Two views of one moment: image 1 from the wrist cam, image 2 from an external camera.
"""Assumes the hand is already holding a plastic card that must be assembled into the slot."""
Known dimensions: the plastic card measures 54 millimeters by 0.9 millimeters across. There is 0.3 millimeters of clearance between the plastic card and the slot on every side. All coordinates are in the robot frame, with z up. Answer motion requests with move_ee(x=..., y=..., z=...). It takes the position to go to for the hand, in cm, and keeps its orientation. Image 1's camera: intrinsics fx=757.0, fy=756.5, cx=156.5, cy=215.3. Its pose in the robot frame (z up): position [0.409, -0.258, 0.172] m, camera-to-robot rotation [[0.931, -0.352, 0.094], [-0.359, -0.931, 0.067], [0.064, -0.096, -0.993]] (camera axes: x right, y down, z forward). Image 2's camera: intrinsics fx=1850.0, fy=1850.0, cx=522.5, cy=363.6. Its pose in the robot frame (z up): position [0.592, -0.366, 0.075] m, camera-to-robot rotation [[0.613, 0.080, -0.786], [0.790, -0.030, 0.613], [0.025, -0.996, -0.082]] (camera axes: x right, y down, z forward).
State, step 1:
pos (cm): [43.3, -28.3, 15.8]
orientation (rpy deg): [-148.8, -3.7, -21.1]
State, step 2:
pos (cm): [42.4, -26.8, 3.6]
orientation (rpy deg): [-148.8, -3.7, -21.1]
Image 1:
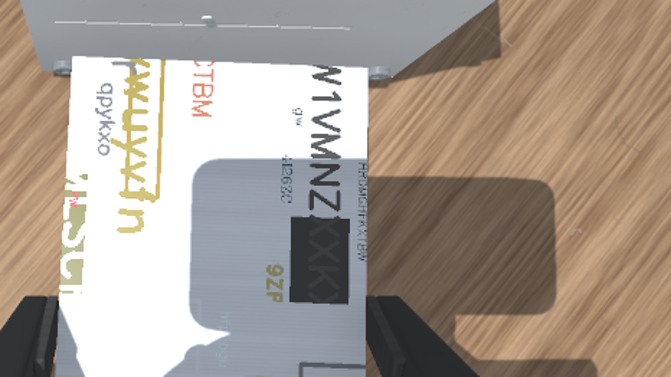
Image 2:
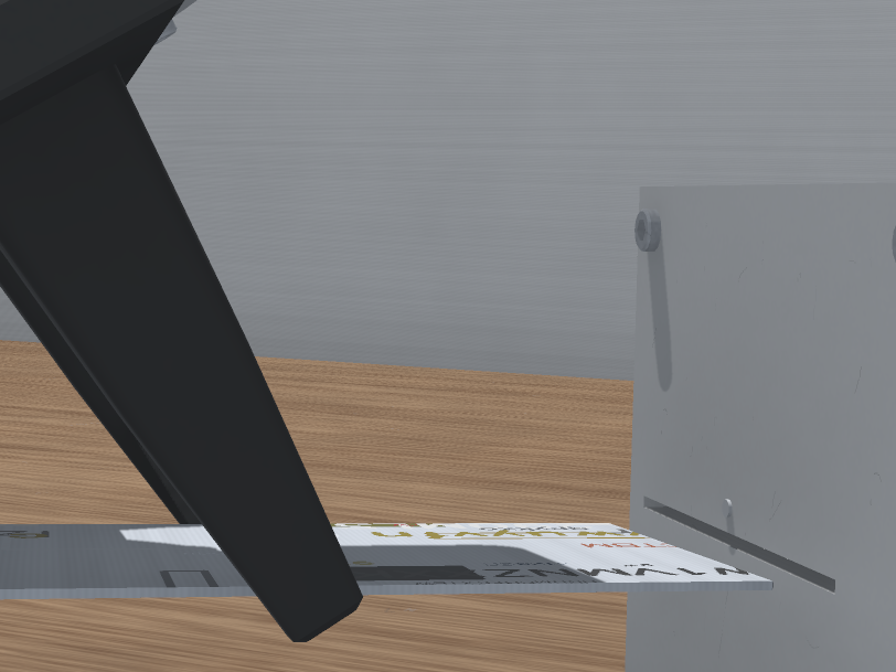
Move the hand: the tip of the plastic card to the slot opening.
move_ee(x=42.4, y=-26.1, z=3.7)
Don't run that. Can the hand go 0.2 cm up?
move_ee(x=42.4, y=-26.8, z=3.8)
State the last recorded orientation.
[-148.8, -3.7, -21.1]
